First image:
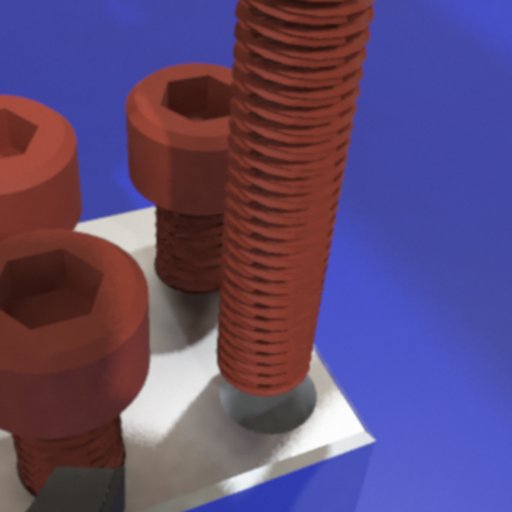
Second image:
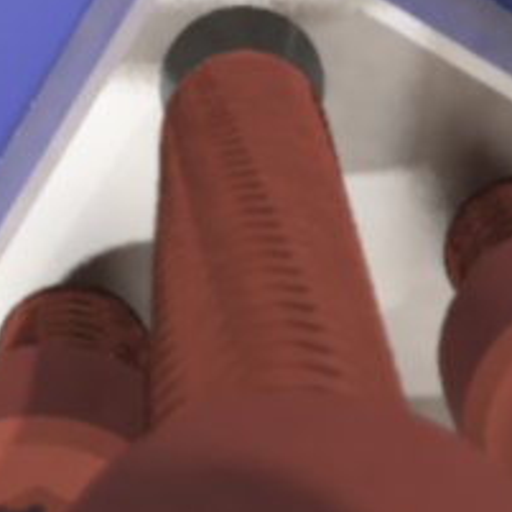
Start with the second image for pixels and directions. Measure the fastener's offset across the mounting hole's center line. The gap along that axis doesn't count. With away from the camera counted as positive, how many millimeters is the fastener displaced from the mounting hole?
1.9 mm
